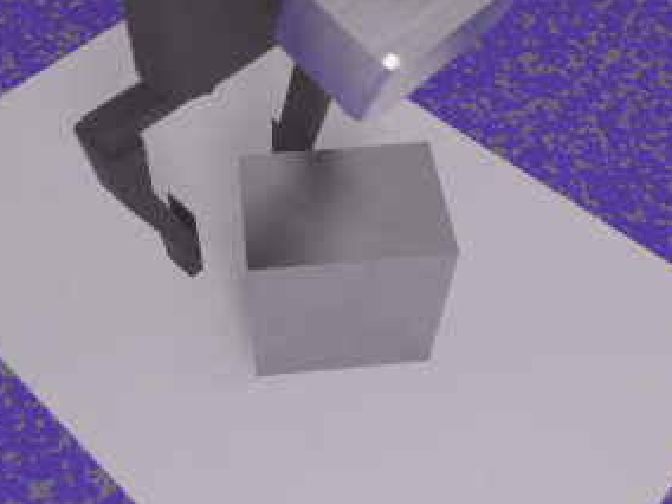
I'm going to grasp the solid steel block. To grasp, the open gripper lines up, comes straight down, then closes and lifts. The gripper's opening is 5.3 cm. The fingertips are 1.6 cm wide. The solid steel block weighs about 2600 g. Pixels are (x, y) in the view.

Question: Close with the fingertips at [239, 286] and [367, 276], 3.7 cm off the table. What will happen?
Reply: A finger hits the solid steel block on the way in.
